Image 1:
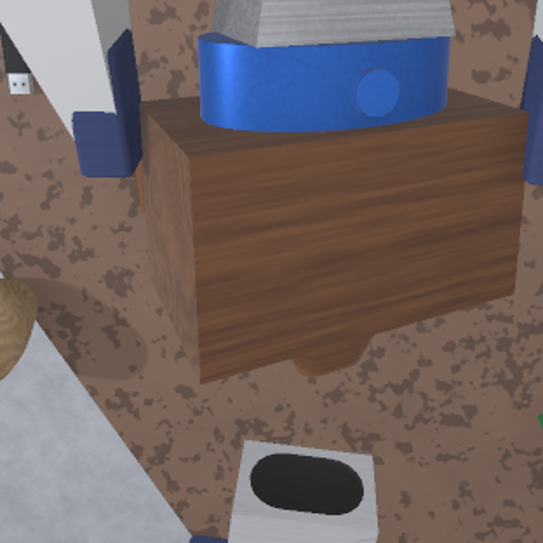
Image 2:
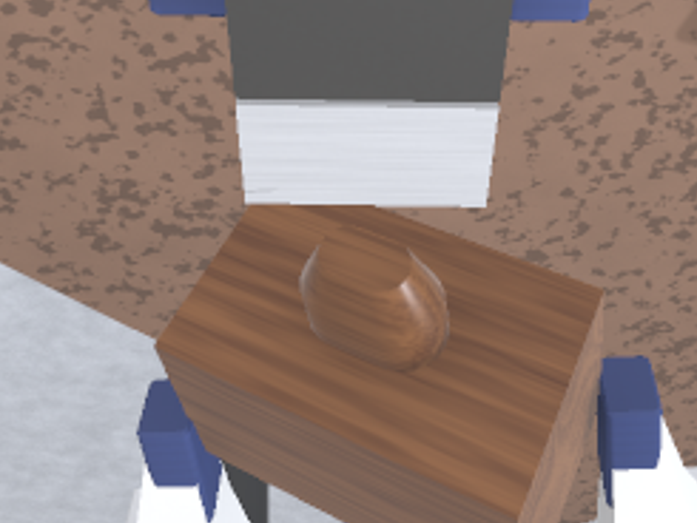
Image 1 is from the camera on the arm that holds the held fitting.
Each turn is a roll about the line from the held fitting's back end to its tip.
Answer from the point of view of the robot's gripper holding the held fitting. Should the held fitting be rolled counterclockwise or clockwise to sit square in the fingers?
clockwise
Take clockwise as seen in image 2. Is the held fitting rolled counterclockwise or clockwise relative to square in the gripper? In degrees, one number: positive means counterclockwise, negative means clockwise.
-26.9
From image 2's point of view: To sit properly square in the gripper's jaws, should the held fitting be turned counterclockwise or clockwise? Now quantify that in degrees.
counterclockwise, 26.9 degrees
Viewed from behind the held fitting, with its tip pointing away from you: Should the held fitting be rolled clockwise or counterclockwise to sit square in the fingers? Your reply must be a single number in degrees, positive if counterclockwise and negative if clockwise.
-26.9
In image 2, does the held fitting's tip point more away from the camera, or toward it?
toward
